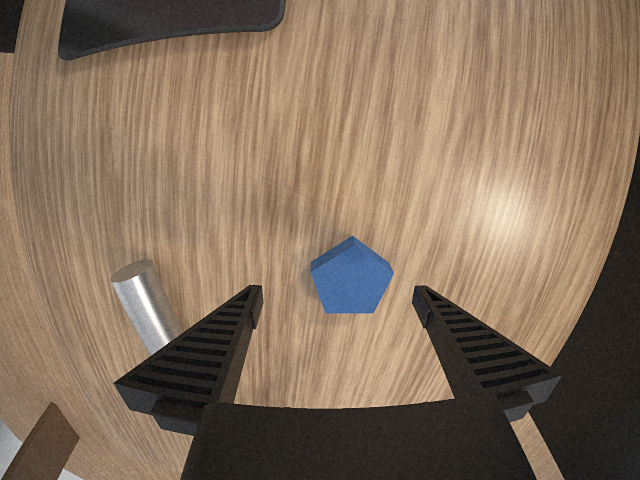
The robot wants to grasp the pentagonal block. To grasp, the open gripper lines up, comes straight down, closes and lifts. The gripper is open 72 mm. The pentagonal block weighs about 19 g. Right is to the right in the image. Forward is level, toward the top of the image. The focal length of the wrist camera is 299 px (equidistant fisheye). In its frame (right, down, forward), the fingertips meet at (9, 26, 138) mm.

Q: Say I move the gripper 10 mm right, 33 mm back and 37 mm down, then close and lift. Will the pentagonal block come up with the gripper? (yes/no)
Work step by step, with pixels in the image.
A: Open fingertips: (293, 306) and (405, 305)
Their height above the table: 6 mm
Way in: clear.
The fingers overlap it by 7 mm from their tips.
Width at the pads: 31 mm
Once gripped, the pads press on it about 20° from head-on.
Weight: about 19 g
Center of mass: (350, 279), 19 mm horizontally from the middle of where it's gripped
The pads can hold that.
Answer: yes

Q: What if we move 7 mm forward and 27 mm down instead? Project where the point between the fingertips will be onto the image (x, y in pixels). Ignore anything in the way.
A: (336, 257)
